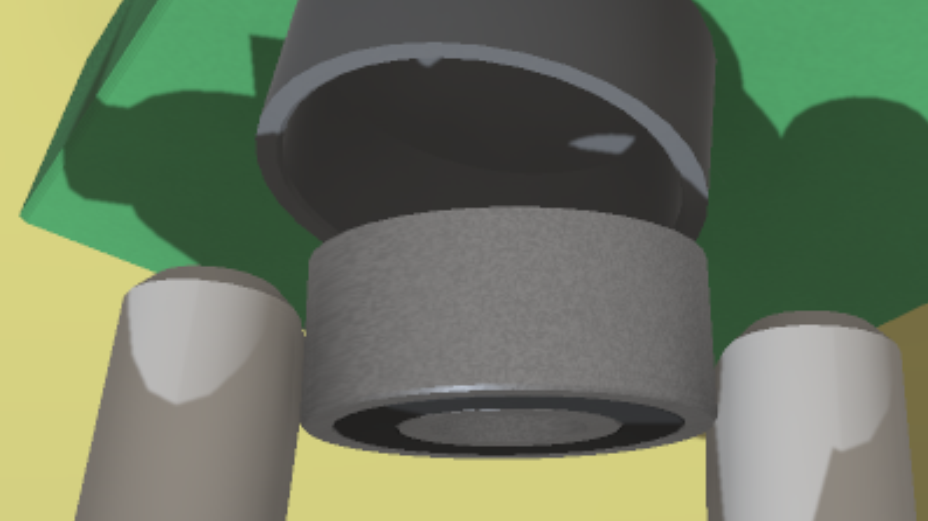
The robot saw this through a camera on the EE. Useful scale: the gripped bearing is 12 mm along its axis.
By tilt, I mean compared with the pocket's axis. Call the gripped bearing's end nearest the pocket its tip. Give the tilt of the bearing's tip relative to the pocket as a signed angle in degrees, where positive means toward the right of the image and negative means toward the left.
-9°
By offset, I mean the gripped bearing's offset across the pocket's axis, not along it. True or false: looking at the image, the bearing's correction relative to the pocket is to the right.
False
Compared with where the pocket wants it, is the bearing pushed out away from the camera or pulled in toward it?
Pushed out
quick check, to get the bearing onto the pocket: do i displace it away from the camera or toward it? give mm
toward the camera, 3.9 mm
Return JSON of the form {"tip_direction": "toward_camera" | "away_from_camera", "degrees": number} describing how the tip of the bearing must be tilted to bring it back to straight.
{"tip_direction": "away_from_camera", "degrees": 13}
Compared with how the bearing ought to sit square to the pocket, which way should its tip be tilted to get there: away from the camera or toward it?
Away from the camera
